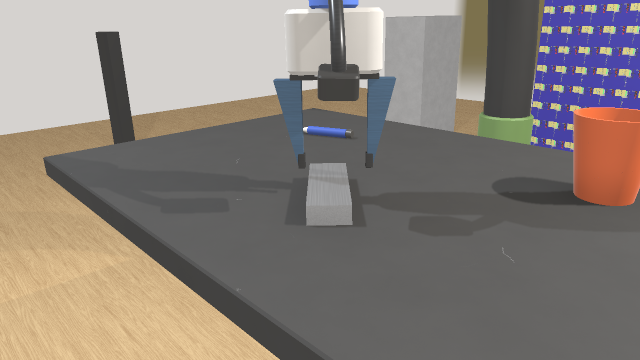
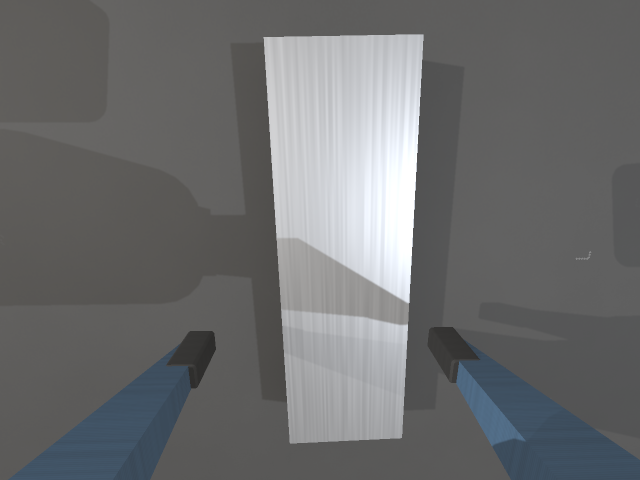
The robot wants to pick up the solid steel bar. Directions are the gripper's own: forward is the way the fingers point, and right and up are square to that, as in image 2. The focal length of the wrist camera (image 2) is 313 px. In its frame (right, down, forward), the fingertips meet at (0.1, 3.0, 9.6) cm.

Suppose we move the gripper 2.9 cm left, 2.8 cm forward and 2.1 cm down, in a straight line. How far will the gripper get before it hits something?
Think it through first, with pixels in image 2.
Path of the gripper's tip: (322, 338) to (248, 346)
Height above the table: 3.1 cm to 0.3 cm
After 1.8 cm, a finger hits the solid steel bar at (384, 348).
Answer: About 1.8 cm

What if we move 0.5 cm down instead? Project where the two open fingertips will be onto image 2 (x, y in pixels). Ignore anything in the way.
(217, 354) and (426, 351)

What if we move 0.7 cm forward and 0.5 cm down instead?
(223, 341) and (418, 338)

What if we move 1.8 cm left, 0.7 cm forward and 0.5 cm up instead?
(163, 314) and (366, 311)

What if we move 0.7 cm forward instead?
(221, 328) and (420, 325)

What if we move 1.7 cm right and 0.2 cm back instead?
(272, 344) and (486, 340)
